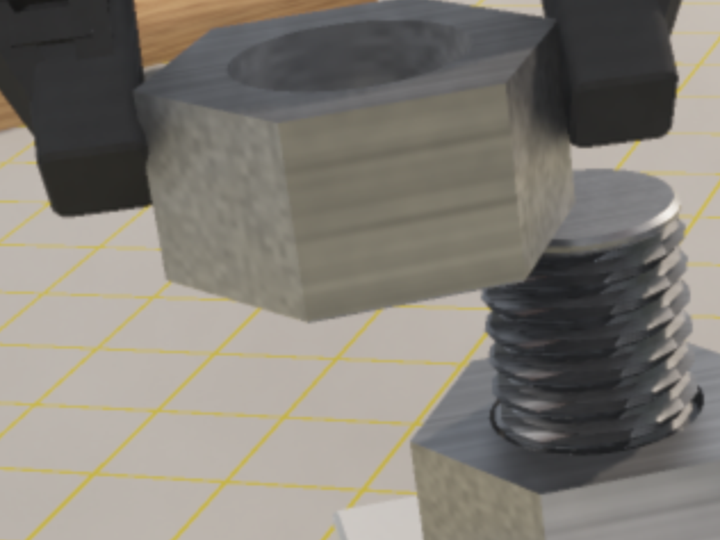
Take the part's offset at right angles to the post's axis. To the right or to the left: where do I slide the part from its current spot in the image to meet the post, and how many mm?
To the right, 18.5 mm
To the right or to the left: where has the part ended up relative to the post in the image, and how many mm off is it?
To the left, 18.5 mm
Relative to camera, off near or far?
Near
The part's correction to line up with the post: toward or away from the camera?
Away
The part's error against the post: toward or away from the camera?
Toward
